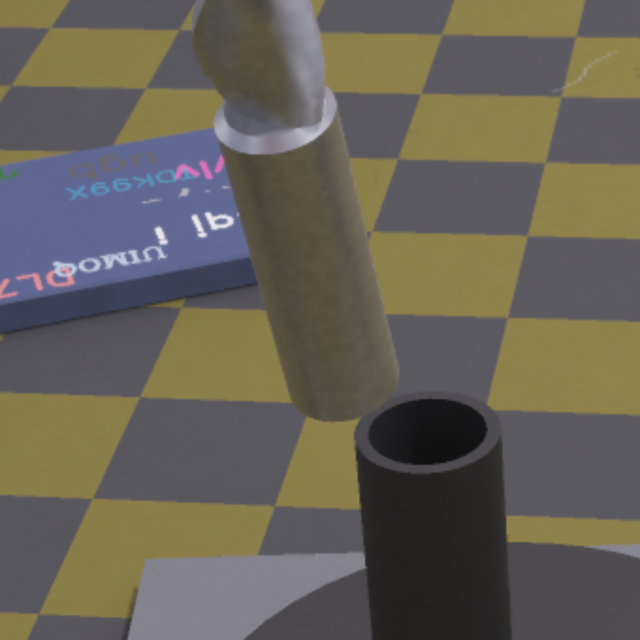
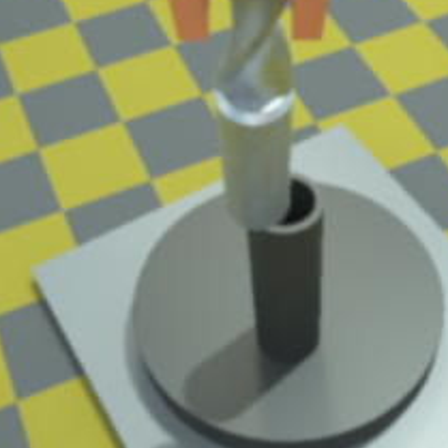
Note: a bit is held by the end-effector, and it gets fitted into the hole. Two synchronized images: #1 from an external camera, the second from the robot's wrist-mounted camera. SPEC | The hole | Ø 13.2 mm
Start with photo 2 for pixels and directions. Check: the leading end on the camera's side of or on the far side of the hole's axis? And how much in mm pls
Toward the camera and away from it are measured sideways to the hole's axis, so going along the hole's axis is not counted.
Camera's side, 7 mm
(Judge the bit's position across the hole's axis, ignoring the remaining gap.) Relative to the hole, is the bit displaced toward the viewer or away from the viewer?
Toward the viewer
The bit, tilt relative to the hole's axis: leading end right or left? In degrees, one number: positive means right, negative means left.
-1.4
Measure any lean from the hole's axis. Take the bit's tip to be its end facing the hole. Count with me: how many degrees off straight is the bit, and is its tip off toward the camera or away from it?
13.5 degrees, away from the camera.
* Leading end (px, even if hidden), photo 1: (345, 389)
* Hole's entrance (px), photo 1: (427, 431)
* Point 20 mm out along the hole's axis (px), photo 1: (416, 274)
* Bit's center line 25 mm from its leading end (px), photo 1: (301, 215)
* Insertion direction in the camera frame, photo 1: [0.03, 0.85, 0.52]
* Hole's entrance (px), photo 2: (283, 201)
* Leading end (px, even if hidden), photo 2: (257, 204)
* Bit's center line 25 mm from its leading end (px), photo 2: (255, 135)
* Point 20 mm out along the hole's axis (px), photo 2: (281, 131)
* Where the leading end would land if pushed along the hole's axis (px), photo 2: (259, 231)
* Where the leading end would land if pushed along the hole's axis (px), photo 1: (351, 453)
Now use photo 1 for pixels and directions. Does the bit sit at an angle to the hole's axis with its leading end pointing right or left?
Right
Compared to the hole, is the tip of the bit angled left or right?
Right.
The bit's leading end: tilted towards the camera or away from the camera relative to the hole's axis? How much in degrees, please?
Away, 12.0°
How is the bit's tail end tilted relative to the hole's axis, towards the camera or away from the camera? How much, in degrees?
Towards, 12.0°
